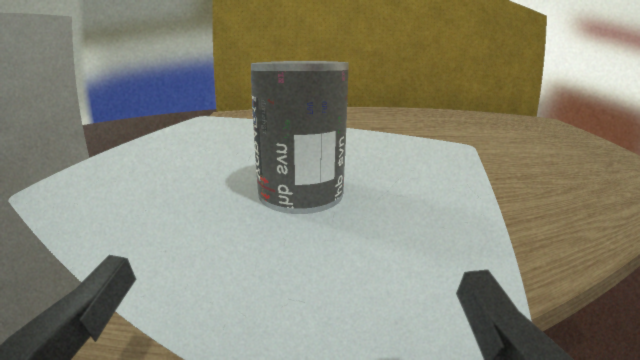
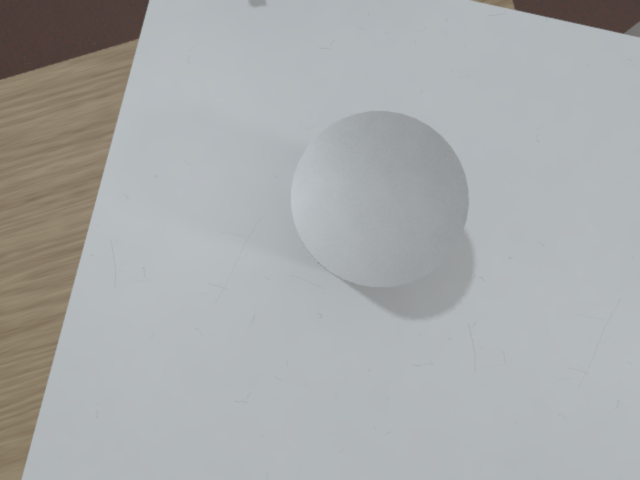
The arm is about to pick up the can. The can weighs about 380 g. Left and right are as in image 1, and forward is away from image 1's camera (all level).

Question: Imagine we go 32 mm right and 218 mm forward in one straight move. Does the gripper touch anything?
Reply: Yes
